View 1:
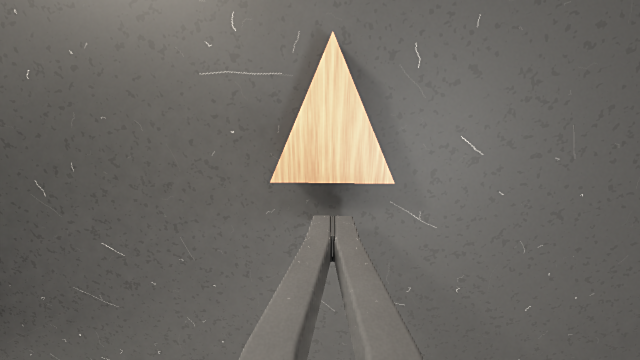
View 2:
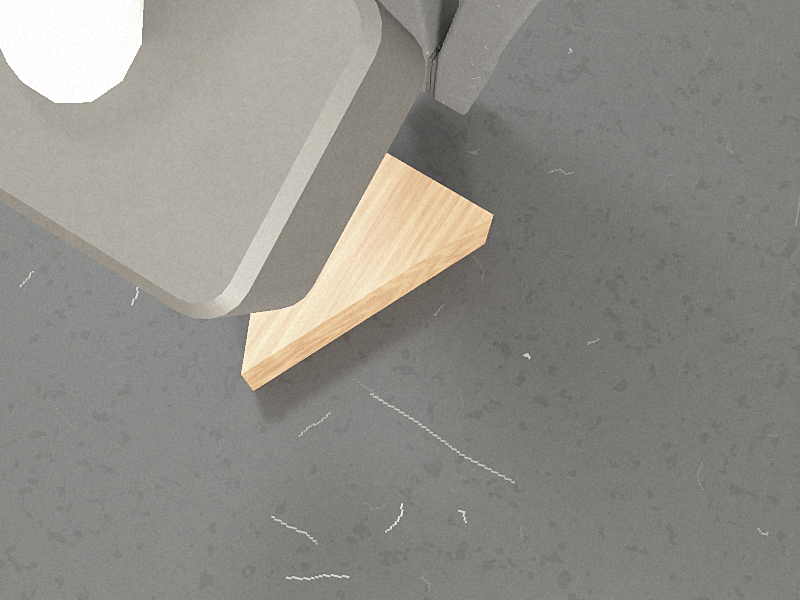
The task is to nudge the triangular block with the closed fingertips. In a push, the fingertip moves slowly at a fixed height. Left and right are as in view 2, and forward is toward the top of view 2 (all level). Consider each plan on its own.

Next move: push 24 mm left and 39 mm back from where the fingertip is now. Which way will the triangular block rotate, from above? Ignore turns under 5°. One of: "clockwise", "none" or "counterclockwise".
none

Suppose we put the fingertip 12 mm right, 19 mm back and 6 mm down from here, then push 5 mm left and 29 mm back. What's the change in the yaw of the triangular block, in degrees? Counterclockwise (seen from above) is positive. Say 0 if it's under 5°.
-29

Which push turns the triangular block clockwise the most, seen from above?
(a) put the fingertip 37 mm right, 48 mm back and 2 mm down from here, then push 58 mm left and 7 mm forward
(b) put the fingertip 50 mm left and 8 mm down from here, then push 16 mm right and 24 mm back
(b)

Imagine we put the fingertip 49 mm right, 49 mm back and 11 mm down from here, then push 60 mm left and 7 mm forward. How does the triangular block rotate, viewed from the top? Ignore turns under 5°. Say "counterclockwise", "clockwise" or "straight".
counterclockwise

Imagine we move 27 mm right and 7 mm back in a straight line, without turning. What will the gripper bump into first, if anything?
Nothing

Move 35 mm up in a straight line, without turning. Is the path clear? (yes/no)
yes

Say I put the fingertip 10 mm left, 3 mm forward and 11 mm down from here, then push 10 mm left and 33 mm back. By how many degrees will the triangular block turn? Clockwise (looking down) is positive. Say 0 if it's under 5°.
0

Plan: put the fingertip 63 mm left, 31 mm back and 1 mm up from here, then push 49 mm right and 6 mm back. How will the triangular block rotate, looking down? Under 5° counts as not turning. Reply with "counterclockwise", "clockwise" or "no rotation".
clockwise

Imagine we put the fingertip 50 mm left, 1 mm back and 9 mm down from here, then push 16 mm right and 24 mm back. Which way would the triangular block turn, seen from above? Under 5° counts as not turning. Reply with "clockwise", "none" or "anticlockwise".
clockwise
